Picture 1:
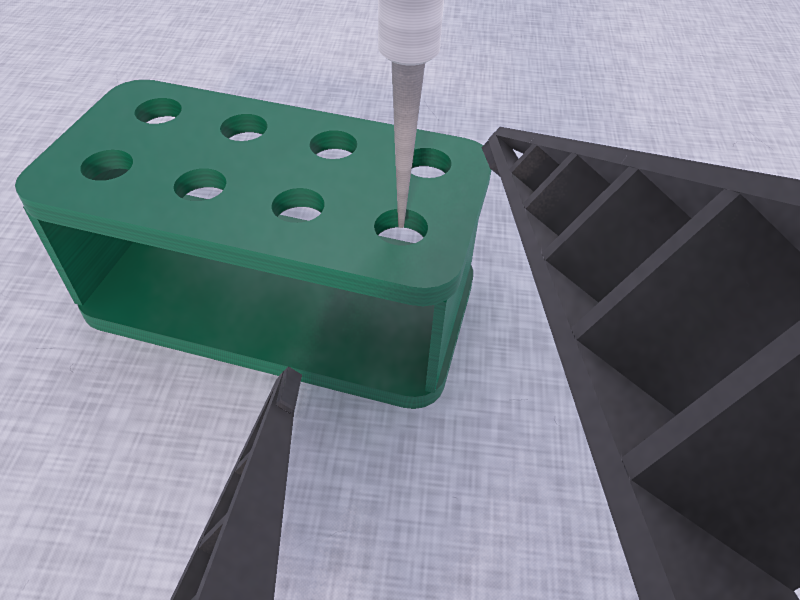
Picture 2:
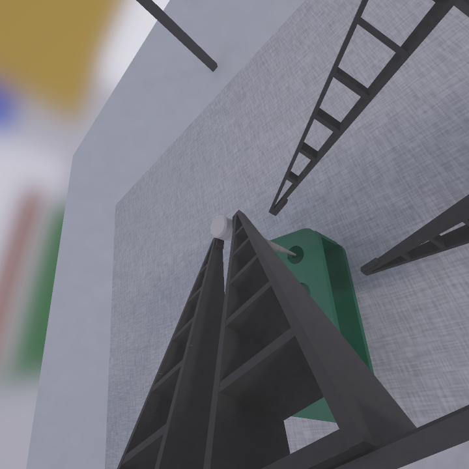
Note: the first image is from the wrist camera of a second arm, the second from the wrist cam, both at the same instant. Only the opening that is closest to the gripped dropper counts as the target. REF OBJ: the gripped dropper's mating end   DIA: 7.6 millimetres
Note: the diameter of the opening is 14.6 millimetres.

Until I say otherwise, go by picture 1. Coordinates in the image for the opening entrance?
(401, 226)
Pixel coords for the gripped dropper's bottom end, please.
(401, 226)
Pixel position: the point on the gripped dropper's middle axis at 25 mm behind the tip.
(404, 149)
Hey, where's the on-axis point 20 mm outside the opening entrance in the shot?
(403, 166)
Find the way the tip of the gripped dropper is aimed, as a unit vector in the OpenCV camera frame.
[-0.03, 0.66, 0.75]
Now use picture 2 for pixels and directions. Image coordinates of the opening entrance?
(295, 254)
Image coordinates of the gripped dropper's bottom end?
(295, 254)
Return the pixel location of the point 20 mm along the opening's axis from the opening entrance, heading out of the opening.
(281, 249)
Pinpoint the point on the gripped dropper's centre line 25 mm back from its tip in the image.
(277, 248)
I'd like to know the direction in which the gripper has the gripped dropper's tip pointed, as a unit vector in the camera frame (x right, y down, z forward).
[0.67, 0.23, 0.70]
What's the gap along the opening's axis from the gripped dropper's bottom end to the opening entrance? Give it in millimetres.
0.2 mm
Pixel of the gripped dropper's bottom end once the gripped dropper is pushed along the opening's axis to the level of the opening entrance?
(295, 254)
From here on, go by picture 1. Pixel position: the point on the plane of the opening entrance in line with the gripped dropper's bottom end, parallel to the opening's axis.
(401, 226)
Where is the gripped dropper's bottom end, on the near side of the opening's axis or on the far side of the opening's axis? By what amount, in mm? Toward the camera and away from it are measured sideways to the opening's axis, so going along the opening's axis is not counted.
0.0 mm
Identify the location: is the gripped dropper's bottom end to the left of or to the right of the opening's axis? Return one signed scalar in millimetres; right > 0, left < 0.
0.0
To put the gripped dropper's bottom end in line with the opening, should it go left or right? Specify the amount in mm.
0.0 mm
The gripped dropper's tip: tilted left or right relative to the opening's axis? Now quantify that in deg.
0°
